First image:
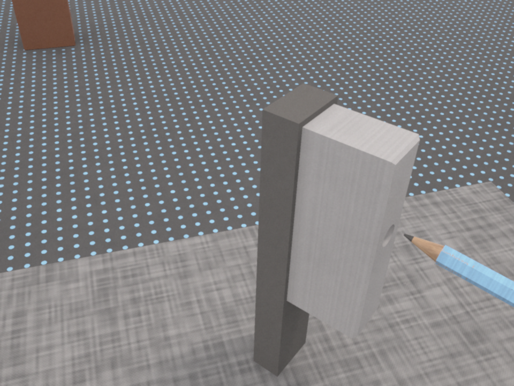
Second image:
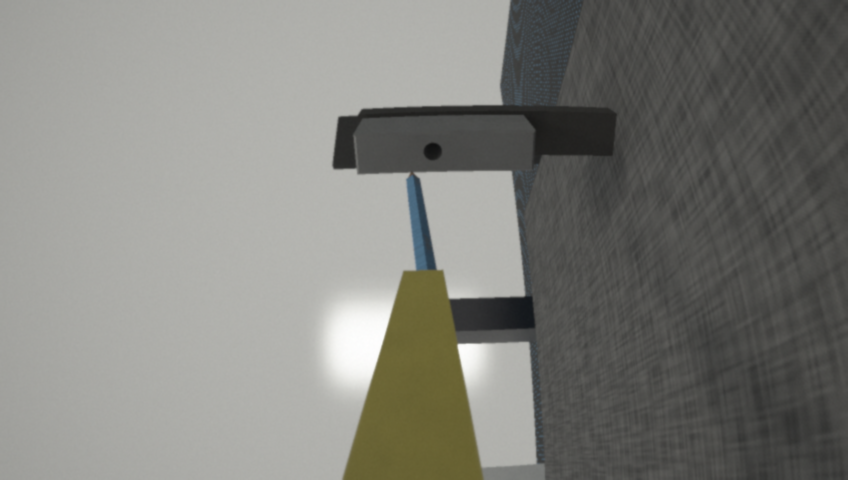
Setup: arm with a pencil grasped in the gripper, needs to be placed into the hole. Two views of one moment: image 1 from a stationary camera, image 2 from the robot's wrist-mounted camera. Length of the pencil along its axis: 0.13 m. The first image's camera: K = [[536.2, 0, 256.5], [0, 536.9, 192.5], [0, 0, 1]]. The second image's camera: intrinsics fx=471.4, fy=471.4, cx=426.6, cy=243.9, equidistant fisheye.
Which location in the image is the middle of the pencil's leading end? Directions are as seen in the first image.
(404, 234)
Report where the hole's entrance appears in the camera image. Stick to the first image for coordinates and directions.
(388, 235)
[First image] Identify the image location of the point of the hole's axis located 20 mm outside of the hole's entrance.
(433, 256)
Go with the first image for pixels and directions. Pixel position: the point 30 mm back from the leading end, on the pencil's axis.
(477, 274)
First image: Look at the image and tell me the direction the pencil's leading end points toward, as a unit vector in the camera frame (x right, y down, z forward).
[-0.79, -0.46, 0.41]
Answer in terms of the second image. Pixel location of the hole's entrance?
(432, 151)
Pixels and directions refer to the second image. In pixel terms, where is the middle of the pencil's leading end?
(411, 172)
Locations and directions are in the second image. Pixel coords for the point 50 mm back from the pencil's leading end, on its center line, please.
(417, 210)
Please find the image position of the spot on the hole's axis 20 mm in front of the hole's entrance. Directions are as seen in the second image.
(433, 163)
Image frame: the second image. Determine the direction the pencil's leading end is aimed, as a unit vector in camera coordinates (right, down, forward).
[-0.08, -0.48, 0.87]
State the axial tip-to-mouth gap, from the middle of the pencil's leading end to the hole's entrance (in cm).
0.86 cm
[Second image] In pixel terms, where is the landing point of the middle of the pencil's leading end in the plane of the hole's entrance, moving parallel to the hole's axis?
(412, 166)
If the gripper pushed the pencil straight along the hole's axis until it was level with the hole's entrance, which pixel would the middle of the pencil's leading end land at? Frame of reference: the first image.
(384, 225)
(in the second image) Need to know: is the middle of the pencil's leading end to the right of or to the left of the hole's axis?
left
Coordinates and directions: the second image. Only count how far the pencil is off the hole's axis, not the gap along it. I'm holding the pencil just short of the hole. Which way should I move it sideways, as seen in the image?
Right.
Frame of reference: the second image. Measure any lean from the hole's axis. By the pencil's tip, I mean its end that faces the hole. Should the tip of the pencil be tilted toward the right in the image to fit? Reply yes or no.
yes
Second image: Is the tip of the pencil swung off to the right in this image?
No.
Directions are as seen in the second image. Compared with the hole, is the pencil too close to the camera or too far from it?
Too far
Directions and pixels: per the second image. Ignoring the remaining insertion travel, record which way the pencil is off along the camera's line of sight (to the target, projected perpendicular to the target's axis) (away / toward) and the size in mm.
Away, 9.7 mm
